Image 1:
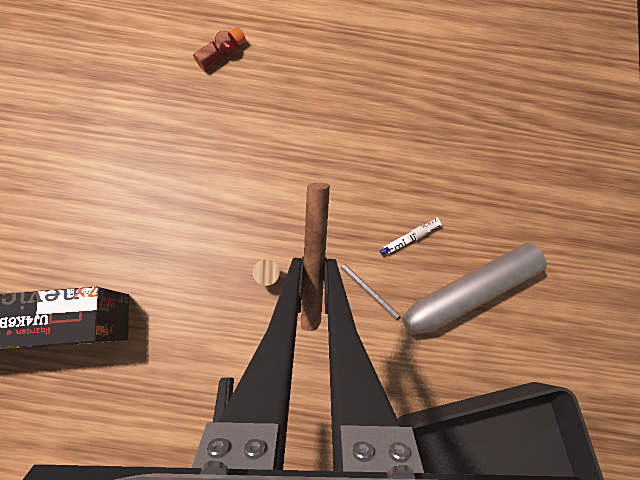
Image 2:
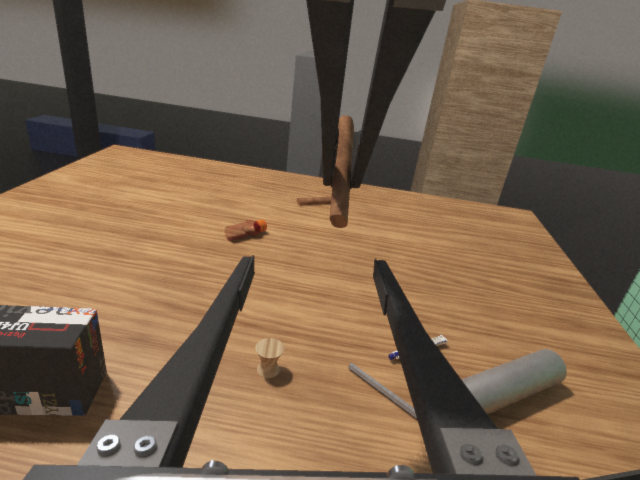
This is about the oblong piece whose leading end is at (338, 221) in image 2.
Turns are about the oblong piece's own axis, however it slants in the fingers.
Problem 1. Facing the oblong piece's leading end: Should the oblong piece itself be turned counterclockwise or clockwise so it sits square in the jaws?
clockwise
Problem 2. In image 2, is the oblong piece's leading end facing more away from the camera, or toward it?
toward
